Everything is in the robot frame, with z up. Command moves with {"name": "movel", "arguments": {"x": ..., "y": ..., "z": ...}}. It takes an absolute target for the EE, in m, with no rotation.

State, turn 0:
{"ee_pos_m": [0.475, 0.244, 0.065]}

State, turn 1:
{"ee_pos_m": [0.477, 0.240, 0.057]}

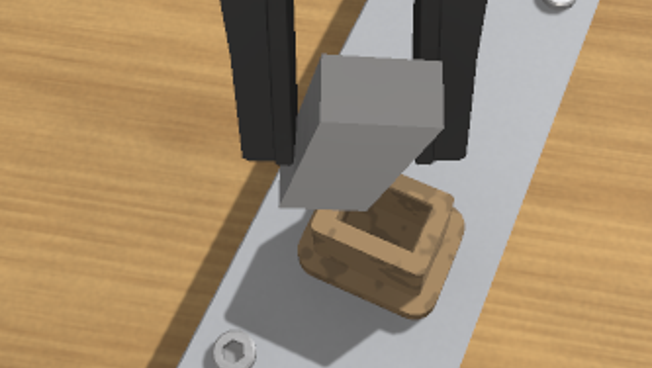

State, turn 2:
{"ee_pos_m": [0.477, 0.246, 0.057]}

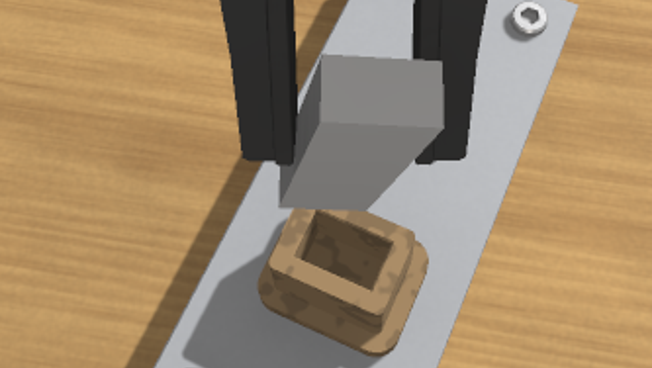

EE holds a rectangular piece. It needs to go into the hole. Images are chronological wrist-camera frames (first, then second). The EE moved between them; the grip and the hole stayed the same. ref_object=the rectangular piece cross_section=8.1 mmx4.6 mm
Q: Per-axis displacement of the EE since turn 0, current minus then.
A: [0.002, 0.002, -0.008]
